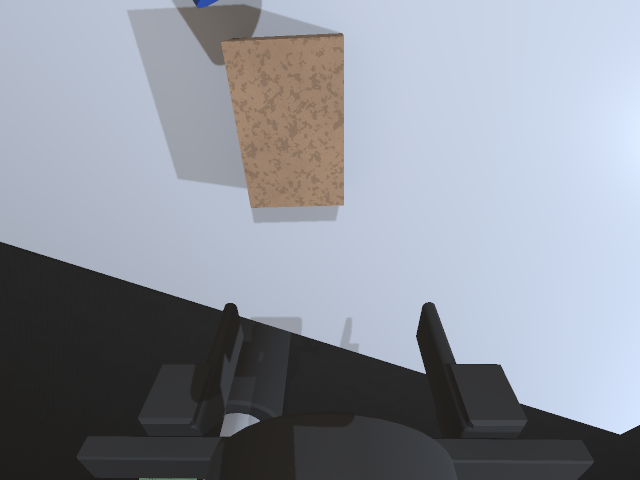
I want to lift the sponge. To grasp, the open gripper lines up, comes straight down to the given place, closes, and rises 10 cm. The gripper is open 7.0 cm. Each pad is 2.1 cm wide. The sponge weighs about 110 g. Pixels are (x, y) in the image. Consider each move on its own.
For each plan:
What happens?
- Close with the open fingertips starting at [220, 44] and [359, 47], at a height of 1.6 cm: It's held firmly, and lifts cleanly.
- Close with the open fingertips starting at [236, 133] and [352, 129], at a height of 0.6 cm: It's held firmly, and lifts cleanly.
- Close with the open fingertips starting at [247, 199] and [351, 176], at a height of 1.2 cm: It's held firmly, and lifts cleanly.
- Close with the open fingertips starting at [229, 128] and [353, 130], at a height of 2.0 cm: It's held firmly, and lifts cleanly.
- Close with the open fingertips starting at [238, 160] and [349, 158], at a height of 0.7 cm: It's held firmly, and lifts cleanly.
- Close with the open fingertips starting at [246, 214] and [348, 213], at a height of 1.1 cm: The fingers miss it, and close on air.
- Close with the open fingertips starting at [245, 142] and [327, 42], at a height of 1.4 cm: A finger hits the sponge on the way in.
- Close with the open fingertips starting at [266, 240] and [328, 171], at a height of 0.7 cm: A finger hits the sponge on the way in.
